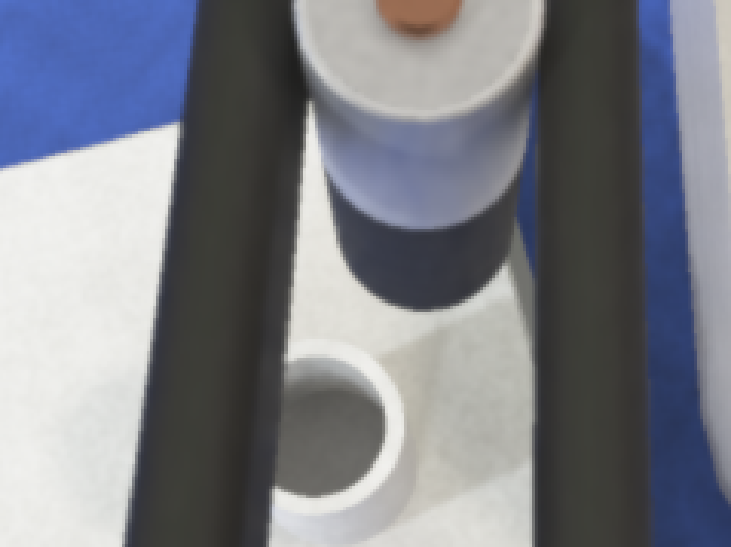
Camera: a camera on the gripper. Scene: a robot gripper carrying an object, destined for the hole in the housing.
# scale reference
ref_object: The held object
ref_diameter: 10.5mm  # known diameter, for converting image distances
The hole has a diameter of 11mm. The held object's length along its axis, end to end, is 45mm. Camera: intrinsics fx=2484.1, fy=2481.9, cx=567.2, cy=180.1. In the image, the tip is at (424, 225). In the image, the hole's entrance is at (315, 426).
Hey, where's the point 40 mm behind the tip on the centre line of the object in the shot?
(420, 27)

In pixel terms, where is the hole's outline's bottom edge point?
(313, 497)

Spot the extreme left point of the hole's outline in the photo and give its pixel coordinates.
(243, 426)

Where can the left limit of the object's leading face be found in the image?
(339, 224)

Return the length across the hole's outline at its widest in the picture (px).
145 px

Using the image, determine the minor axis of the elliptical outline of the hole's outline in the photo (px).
140 px

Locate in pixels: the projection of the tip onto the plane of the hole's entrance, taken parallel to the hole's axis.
(458, 375)

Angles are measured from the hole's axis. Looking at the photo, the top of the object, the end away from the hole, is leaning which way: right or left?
right

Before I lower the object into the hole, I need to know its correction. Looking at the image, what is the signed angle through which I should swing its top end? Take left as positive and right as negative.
3°

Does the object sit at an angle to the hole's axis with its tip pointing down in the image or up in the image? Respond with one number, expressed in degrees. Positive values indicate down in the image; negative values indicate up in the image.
-2

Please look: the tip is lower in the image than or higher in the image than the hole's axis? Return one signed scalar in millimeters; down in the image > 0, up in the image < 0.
-4.0
